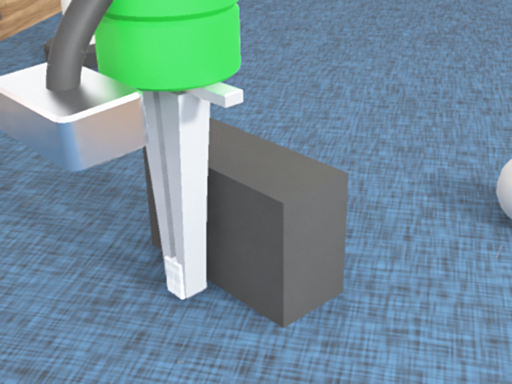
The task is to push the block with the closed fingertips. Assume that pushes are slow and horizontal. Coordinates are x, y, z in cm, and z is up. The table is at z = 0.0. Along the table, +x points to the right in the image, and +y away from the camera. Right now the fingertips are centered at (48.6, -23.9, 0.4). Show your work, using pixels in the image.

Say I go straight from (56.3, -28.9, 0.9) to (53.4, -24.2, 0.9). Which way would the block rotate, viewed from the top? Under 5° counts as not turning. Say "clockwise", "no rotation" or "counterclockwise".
Center of mass: (240, 212)
Path: (337, 338) to (275, 283)
The line of the push goes through the center of mass.
That leaves almost no lever to turn it.
Answer: no rotation
